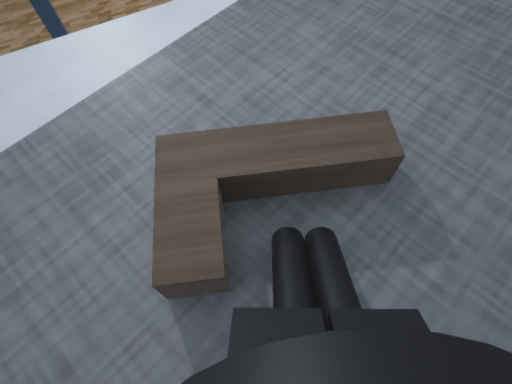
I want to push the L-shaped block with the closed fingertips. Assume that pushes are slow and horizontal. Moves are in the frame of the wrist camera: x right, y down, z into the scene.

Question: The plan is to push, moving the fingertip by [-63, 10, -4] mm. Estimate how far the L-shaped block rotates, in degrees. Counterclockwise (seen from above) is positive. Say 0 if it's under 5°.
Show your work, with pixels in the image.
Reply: The push goes from [303, 238] to [150, 264].
In the image, it goes mostly left.
The center of mass is at [254, 180]. Projected to the push's height, it's at [255, 187].
The push's line passes below the center of mass.
Pushing left, below the center of mass, turns it clockwise.
Answer: -38
